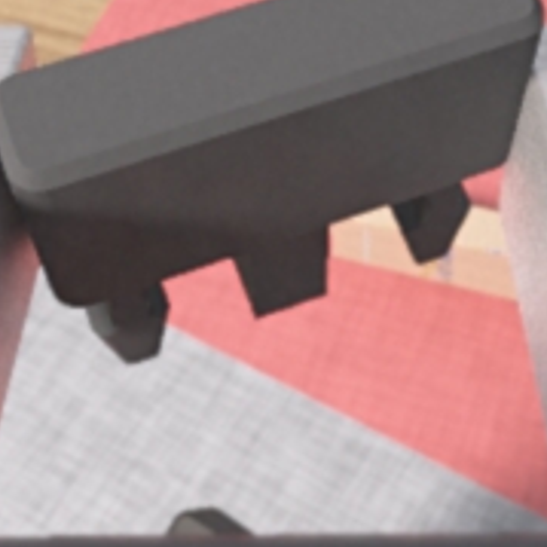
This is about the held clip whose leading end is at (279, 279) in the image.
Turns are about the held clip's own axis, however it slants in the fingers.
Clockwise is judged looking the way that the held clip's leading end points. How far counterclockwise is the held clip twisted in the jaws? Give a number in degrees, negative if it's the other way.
20
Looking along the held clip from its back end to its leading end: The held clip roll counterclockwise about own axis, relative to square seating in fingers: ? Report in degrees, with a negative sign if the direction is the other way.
20
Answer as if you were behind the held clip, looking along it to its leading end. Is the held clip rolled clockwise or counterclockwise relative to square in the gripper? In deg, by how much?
Counterclockwise, 20 deg
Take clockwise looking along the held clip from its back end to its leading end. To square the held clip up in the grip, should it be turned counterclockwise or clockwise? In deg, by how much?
Clockwise, 20 deg
